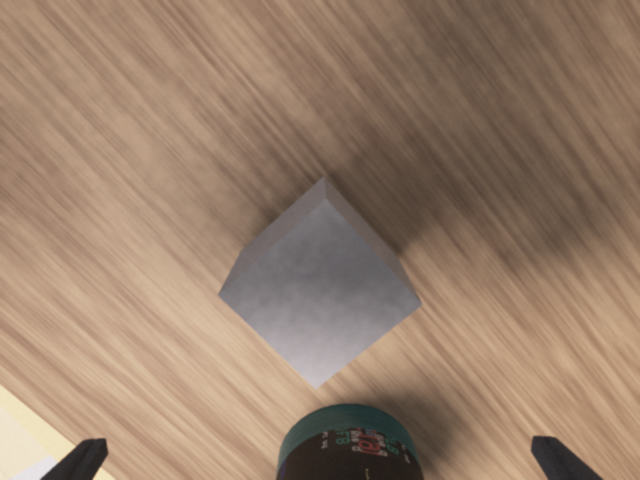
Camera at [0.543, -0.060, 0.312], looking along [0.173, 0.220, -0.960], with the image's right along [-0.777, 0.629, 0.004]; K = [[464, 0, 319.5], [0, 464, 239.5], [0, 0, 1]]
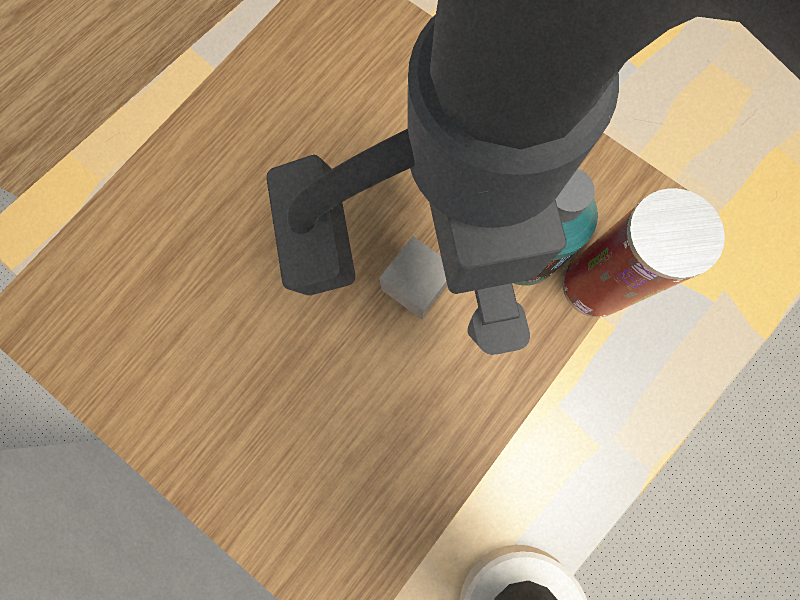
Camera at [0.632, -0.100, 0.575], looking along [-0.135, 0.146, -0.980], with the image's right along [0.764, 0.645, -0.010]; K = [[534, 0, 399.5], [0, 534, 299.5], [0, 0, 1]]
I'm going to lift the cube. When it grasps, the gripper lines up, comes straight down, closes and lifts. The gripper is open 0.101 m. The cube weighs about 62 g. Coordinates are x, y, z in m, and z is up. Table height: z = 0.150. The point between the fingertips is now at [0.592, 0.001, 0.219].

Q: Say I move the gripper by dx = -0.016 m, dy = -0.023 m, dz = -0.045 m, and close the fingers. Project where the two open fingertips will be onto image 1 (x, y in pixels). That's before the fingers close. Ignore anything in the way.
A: [152, 270] and [472, 268]

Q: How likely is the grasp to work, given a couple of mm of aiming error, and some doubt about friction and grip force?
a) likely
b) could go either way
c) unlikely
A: b

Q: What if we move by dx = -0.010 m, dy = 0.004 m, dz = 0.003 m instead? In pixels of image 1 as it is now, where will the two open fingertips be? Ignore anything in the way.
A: [147, 442] and [583, 439]

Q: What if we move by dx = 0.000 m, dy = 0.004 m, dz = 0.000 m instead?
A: [120, 455] and [539, 453]

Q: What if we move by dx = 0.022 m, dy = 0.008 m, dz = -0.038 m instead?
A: [129, 416] and [436, 414]

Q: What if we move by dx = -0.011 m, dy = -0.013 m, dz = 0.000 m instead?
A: [101, 382] and [542, 380]
